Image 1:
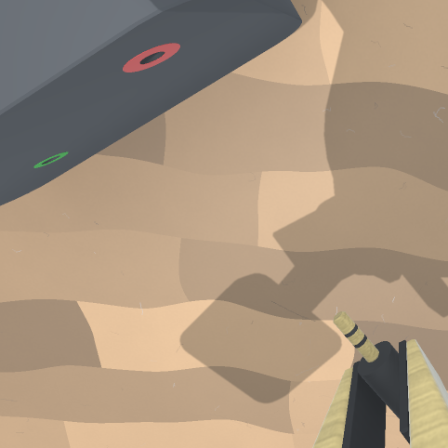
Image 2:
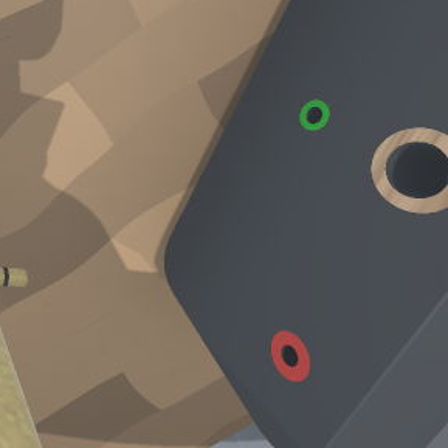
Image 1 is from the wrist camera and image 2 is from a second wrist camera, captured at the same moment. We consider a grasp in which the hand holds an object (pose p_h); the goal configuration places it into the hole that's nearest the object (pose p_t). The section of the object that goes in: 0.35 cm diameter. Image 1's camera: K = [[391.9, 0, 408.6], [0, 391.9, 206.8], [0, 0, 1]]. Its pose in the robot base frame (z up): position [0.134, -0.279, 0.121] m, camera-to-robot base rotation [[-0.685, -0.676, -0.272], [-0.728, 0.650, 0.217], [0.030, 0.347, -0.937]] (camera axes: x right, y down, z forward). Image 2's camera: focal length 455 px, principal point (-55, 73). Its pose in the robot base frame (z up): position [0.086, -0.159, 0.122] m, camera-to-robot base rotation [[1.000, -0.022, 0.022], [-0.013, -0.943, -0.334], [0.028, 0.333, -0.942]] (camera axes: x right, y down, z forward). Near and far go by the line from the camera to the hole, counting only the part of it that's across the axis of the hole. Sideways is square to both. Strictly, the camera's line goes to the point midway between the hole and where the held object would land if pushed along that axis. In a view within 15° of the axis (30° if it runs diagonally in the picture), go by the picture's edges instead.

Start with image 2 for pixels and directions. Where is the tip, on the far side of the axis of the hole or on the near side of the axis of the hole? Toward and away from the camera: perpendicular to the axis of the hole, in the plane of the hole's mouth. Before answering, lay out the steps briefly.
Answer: Image 2: tip at (25, 277), hole at (289, 355)
Image 1: tip at (337, 315), hole at (152, 57)
Let g be the gap along the axis, d the offset away from image 2's camera, and s the offset downward in image 2
s ≈ -5.6 mm
In image 2 it looks 44.4 mm out along the axis: 0.71 g + 0.7 d + 0.02 s = 44.4
In image 1 it looks 0.2 mm across the axis (right is positive): 0.93 d + 0.36 s = 0.2
Solving: g = 60.3 mm, d = 2.4 mm
Final answer: Far side

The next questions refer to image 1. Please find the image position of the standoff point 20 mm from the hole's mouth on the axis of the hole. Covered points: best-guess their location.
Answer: (227, 163)

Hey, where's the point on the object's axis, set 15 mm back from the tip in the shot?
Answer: (376, 360)

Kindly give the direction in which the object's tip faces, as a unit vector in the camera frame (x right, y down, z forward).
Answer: [-0.57, -0.78, -0.26]

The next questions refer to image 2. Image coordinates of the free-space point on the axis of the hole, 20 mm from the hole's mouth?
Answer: (206, 340)

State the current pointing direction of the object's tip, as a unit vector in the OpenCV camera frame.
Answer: [0.99, 0.11, 0.11]

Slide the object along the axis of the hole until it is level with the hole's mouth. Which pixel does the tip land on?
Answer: (277, 325)

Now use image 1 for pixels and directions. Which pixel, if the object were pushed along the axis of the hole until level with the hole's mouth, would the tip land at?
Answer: (158, 65)

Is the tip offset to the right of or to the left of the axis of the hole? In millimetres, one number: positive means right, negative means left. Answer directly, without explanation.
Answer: 0.1

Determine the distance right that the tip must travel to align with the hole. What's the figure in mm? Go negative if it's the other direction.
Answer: -0.1
